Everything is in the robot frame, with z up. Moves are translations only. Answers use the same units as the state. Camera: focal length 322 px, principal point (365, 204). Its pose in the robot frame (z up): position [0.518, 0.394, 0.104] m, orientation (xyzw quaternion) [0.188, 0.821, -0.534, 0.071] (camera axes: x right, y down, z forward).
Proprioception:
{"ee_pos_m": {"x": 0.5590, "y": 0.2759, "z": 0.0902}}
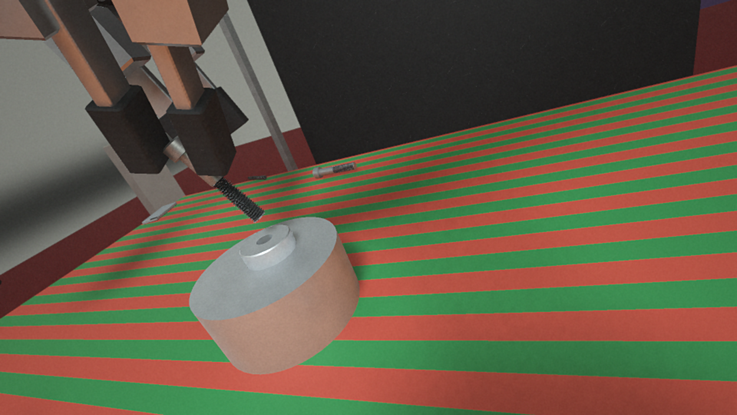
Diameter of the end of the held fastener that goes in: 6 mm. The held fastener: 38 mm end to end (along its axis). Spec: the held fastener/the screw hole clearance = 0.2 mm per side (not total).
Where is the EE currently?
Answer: {"x": 0.5590, "y": 0.2759, "z": 0.0902}
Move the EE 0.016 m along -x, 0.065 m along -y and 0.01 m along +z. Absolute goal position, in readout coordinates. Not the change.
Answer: {"x": 0.5430, "y": 0.2109, "z": 0.1002}
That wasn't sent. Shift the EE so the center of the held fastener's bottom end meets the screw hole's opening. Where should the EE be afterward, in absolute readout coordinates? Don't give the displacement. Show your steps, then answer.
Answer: Now at {"x": 0.5590, "y": 0.2759, "z": 0.0902}
Move by {"x": 0.0017, "y": 0.0030, "z": -0.0079}
x: 0.5590 + 0.0017 = 0.5607
y: 0.2759 + 0.0030 = 0.2789
z: 0.0902 - 0.0079 = 0.0823
Answer: {"x": 0.5607, "y": 0.2789, "z": 0.0823}
